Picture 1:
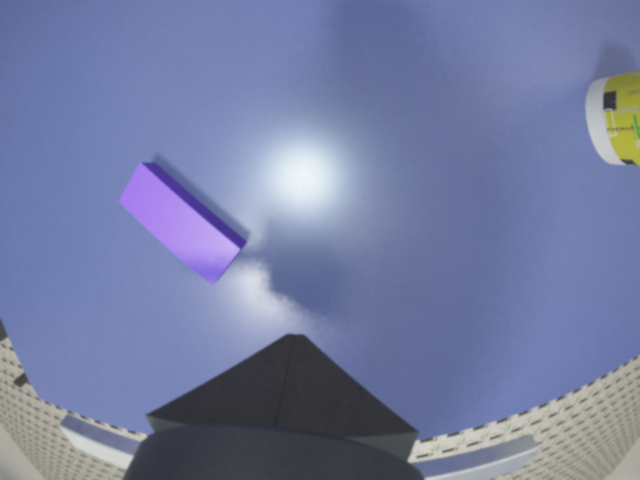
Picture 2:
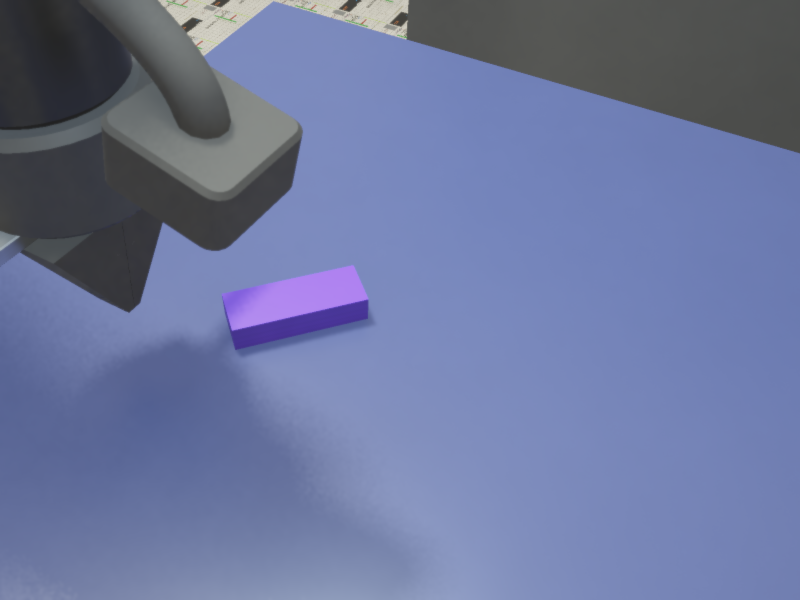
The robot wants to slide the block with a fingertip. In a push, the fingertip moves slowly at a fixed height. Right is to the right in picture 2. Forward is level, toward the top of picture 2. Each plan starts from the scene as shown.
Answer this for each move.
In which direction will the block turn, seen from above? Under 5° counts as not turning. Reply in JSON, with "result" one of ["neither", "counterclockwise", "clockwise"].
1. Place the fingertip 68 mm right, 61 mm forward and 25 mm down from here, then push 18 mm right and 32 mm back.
{"result": "clockwise"}
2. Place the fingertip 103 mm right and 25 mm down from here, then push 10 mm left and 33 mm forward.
{"result": "counterclockwise"}
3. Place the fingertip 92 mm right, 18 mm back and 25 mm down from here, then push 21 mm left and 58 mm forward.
{"result": "counterclockwise"}
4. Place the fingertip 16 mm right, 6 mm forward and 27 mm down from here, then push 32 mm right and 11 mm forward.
{"result": "neither"}
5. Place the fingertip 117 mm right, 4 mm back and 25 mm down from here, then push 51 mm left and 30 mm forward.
{"result": "counterclockwise"}
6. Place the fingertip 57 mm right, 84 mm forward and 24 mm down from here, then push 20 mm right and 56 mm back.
{"result": "clockwise"}
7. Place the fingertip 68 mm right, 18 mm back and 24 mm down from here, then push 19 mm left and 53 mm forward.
{"result": "clockwise"}
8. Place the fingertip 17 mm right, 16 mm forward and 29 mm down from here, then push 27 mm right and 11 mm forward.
{"result": "clockwise"}
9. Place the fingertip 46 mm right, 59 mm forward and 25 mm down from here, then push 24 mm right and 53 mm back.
{"result": "counterclockwise"}
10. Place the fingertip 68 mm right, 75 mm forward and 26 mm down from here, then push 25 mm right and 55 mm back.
{"result": "clockwise"}
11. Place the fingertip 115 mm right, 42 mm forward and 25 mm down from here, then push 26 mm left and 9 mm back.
{"result": "neither"}
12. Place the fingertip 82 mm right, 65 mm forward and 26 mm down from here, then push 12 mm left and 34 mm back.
{"result": "clockwise"}
